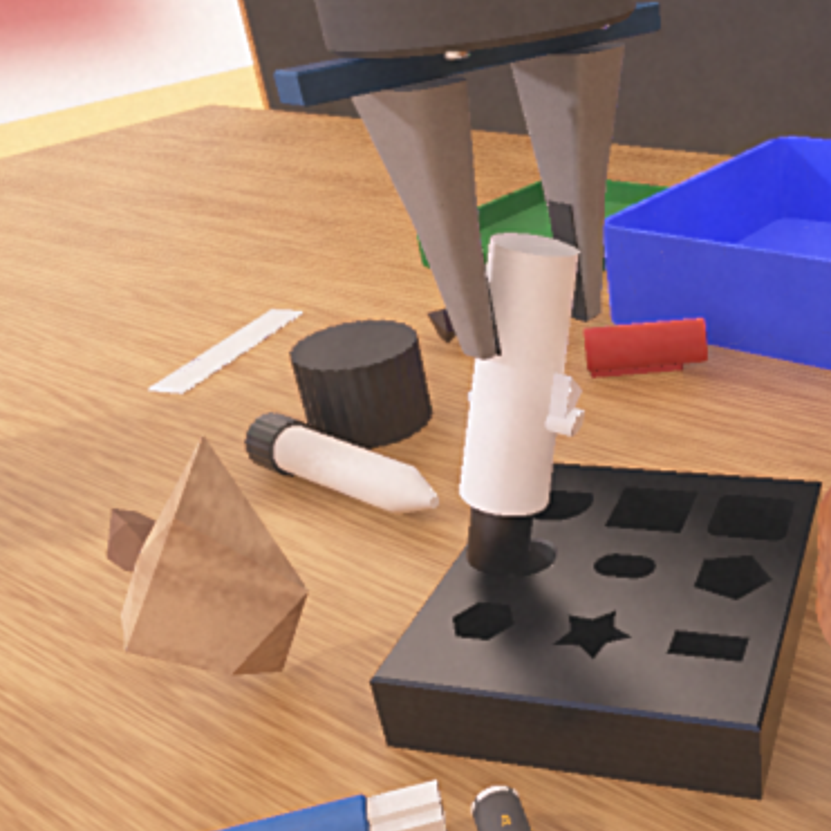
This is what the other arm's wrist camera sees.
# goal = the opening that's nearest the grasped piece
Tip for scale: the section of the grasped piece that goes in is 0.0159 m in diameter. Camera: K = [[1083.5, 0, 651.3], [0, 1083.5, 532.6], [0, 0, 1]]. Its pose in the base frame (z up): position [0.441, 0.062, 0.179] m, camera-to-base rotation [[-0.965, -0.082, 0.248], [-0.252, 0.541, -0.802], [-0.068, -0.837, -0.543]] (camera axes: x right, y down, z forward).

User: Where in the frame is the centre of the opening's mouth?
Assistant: [522, 556]

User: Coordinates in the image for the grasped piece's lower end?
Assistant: [496, 560]

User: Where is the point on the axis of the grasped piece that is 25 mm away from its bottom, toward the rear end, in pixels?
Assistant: [507, 473]

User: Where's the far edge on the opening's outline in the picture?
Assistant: [519, 539]

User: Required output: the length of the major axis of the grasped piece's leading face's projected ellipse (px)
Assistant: 59

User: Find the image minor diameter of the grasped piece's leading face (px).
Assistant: 28

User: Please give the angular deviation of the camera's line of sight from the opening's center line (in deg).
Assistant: 57

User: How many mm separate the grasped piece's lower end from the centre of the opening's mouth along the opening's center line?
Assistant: 2.3 mm

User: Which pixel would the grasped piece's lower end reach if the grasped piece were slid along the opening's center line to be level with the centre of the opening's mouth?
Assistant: [497, 568]

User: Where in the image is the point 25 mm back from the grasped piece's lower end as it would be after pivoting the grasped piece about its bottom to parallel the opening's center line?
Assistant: [481, 477]

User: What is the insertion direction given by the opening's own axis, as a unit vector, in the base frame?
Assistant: [0.00, 0.00, -1.00]

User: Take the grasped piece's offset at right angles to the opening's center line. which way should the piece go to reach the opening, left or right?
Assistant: right

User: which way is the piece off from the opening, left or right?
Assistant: left

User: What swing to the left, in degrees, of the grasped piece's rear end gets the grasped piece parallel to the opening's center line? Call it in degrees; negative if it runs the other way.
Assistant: 15

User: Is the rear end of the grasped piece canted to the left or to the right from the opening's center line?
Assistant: right

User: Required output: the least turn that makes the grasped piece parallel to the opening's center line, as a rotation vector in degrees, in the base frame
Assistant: [-10, 12, 0]

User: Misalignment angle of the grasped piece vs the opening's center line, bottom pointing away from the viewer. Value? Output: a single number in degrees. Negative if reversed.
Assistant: -4

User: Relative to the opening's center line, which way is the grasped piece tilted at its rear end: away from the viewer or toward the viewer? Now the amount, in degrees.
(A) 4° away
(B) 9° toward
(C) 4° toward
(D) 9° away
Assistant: A

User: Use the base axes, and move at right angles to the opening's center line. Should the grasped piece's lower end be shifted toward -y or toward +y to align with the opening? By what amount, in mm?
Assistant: 6.2 mm -y

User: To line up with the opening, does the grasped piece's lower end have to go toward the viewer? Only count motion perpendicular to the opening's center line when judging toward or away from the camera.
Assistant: no

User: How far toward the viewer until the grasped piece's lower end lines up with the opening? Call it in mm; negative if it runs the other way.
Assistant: -3.5
